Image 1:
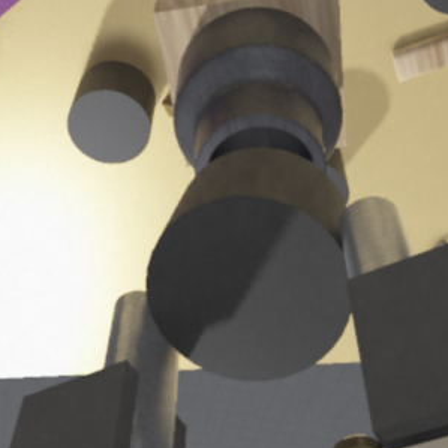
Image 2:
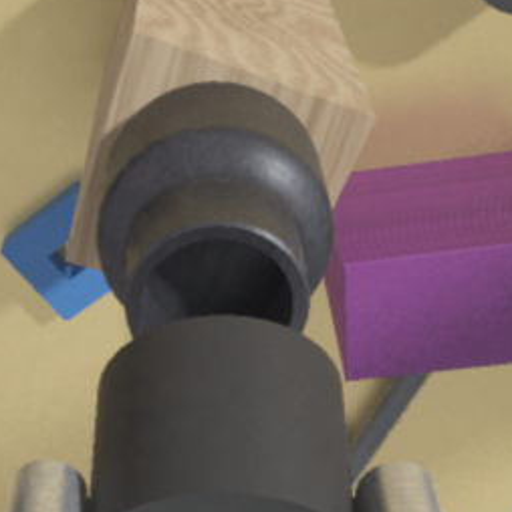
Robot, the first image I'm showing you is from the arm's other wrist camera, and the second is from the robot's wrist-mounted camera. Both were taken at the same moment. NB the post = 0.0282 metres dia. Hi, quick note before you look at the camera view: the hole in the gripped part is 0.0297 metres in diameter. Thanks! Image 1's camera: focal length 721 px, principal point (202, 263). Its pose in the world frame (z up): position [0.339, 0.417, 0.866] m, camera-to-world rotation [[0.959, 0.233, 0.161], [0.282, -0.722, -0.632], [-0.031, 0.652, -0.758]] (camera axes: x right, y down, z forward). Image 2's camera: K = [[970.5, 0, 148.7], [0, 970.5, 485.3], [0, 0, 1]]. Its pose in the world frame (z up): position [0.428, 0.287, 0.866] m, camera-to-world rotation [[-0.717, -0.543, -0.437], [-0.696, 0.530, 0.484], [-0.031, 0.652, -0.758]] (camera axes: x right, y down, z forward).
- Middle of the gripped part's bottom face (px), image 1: (261, 231)
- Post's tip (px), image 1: (260, 174)
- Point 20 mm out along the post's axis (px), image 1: (263, 232)
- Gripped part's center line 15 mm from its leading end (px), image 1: (253, 265)
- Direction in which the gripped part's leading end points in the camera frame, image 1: [0.16, -0.43, 0.89]
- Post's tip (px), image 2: (216, 309)
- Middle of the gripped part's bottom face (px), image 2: (218, 396)
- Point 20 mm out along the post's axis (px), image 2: (220, 385)
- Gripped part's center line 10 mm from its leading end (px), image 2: (219, 458)
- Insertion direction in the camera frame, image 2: [0.03, -0.65, 0.76]
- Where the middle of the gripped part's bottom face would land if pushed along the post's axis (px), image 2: (215, 316)
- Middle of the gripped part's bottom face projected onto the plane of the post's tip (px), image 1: (258, 169)
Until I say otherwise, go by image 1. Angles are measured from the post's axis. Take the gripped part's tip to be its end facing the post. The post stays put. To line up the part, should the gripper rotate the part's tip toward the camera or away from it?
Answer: Rotate the tip 16° toward the camera.
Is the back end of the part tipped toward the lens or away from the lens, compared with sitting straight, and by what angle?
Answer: Toward the lens, 16°
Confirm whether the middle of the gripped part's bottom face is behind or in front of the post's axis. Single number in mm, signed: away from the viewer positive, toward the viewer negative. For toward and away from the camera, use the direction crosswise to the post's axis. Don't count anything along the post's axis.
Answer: -1.2
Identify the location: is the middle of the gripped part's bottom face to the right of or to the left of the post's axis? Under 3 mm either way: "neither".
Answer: neither
